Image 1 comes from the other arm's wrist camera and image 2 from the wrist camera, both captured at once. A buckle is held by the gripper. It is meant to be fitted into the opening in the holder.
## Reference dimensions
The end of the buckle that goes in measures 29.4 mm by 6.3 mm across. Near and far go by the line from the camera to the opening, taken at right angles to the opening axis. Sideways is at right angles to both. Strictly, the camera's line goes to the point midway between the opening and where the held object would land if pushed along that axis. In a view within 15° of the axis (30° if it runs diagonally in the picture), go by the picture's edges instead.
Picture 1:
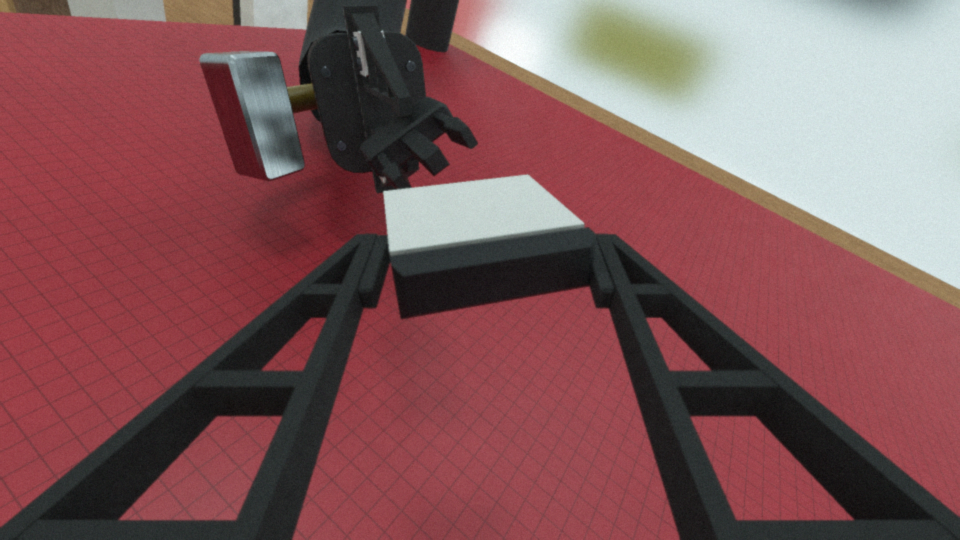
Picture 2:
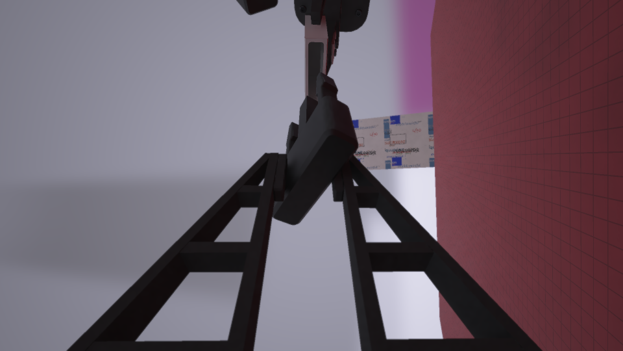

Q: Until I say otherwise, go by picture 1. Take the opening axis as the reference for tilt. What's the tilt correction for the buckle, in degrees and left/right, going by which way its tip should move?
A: 7.4° left

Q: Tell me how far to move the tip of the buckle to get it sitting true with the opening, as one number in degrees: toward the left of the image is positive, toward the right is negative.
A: 7.4°

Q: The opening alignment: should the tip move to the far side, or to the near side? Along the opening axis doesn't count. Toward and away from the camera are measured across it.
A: far side

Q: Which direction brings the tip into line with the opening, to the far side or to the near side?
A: far side

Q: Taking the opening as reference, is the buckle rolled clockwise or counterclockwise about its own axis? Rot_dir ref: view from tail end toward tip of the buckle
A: clockwise

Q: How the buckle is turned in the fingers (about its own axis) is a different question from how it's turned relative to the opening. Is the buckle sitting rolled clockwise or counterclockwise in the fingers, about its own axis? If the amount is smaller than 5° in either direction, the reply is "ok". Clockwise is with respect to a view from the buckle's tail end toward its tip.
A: clockwise
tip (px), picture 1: (436, 162)
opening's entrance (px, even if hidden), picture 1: (459, 203)
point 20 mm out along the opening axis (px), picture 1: (445, 178)
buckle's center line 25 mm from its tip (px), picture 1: (415, 143)
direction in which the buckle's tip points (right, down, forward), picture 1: [0.38, 0.46, -0.80]
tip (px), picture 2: (310, 104)
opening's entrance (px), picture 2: (315, 75)
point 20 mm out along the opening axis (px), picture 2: (316, 97)
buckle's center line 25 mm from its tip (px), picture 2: (310, 136)
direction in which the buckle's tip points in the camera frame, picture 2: [-0.02, -0.63, 0.78]
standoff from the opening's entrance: 28 mm
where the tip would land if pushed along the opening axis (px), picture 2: (310, 72)
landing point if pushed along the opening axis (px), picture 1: (453, 193)

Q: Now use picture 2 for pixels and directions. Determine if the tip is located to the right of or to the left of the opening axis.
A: left

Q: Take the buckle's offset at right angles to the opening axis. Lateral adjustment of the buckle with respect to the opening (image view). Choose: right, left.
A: Right

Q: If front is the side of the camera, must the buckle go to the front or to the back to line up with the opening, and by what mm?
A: To the back, 1 mm.

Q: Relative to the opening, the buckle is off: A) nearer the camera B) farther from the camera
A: A
